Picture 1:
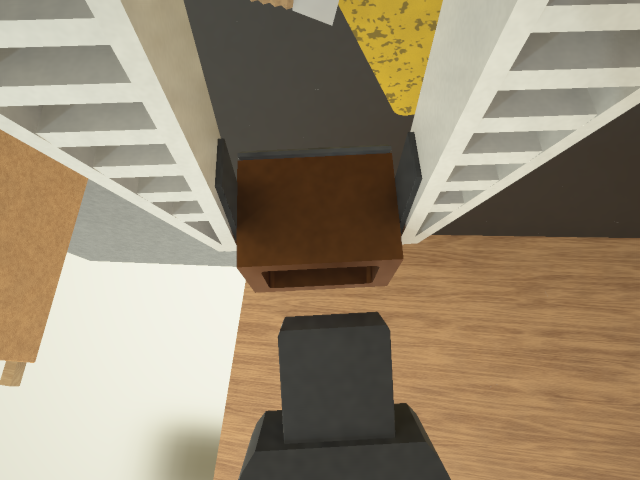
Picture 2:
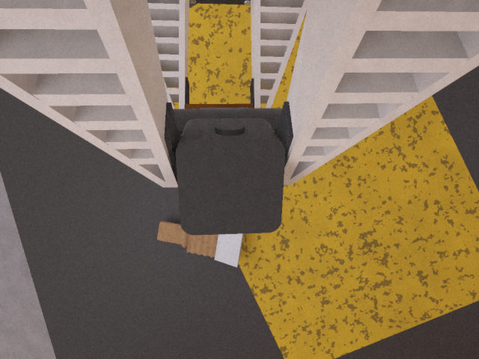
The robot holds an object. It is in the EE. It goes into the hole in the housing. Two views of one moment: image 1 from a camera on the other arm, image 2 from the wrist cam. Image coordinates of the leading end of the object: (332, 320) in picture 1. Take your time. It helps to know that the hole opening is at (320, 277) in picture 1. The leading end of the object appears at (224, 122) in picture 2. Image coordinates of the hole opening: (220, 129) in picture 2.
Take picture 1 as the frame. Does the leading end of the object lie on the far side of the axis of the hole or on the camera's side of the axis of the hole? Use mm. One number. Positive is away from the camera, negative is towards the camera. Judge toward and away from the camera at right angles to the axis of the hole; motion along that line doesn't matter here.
-2
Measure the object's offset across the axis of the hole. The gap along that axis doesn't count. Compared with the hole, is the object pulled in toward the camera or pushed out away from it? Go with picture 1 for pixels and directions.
Pulled in
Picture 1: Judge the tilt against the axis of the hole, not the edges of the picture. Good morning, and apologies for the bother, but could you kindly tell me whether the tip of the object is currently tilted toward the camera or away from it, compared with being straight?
Toward
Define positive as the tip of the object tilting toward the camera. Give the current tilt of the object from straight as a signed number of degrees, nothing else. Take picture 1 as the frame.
20
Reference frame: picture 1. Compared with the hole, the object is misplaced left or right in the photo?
Right
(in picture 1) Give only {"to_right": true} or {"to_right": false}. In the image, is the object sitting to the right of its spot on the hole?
{"to_right": true}
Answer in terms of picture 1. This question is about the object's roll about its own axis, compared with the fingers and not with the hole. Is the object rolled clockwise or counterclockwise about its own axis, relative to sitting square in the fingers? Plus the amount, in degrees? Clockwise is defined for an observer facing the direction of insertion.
0 degrees
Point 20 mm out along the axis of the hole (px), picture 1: (325, 372)
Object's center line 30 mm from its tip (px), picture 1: (340, 460)
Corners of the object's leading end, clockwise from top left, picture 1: (284, 316), (377, 311), (387, 324), (280, 330)
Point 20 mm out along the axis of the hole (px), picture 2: (219, 123)
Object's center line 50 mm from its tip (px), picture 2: (227, 156)
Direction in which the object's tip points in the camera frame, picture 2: [-0.06, -0.38, 0.92]
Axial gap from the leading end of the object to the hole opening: 10 mm
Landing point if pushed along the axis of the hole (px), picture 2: (224, 125)
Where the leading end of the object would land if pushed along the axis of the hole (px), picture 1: (329, 275)
